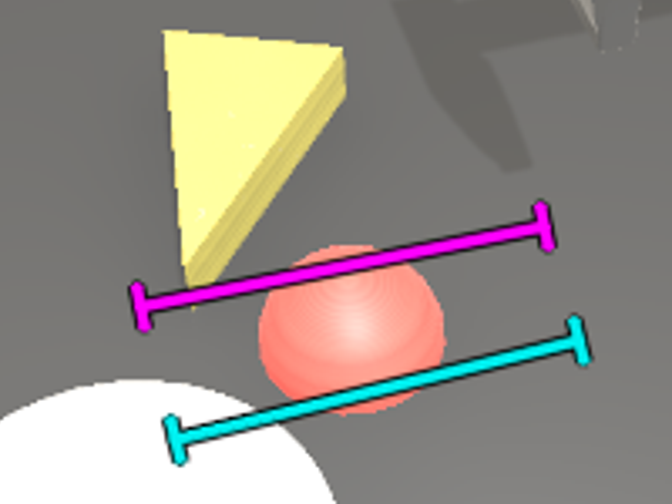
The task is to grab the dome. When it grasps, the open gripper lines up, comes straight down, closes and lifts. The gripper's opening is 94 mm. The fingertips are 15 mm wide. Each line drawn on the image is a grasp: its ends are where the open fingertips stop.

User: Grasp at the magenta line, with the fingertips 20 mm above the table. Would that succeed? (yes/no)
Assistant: no
